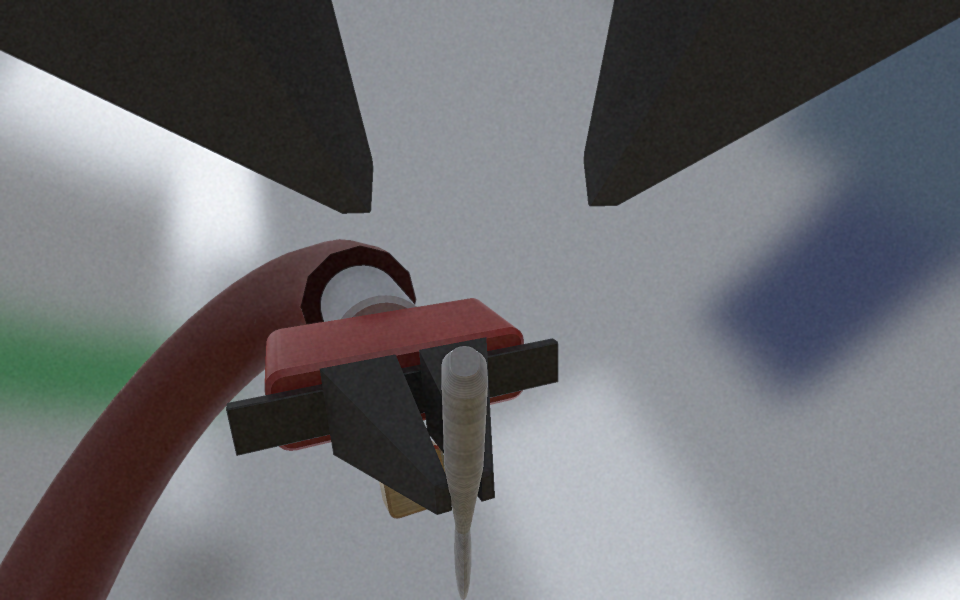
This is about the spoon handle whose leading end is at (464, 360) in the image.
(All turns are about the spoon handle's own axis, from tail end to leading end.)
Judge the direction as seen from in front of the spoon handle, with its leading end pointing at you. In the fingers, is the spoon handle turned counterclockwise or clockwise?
clockwise

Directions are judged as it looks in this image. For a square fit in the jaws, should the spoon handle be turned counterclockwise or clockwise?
counterclockwise

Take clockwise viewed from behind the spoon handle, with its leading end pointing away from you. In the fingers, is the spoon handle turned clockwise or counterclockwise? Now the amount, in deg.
17 degrees counterclockwise

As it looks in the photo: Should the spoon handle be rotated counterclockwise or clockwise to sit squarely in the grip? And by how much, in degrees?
17 degrees counterclockwise
